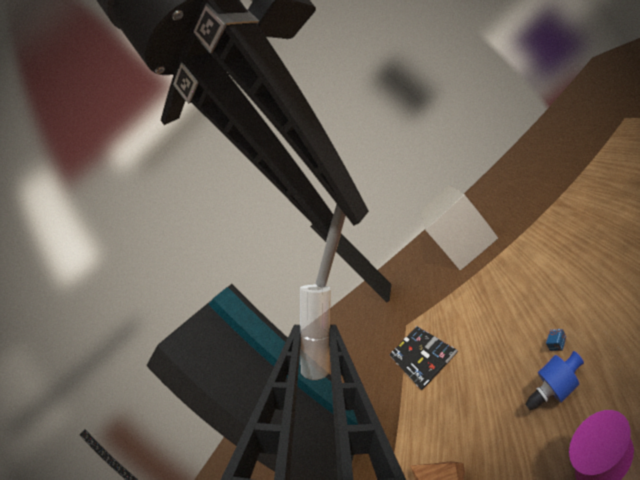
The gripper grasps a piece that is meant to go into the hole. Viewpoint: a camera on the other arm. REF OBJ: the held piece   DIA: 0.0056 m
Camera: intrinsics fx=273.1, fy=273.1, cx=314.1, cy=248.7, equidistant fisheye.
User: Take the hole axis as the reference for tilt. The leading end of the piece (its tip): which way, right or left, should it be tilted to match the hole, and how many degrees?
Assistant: Right, 13°
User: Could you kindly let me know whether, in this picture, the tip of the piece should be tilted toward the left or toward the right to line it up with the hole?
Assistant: The tip should be tilted toward the right.
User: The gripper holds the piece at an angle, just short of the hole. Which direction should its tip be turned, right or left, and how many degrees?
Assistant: Right, 13 degrees
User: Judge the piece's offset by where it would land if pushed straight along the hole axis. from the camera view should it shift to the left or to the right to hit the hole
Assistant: to the left
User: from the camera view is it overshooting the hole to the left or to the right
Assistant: to the right
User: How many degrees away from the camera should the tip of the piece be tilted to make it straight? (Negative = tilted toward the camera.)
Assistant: -15°
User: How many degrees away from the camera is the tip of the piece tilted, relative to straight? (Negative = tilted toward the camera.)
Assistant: 15°
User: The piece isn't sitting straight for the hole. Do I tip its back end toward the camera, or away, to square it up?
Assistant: Away
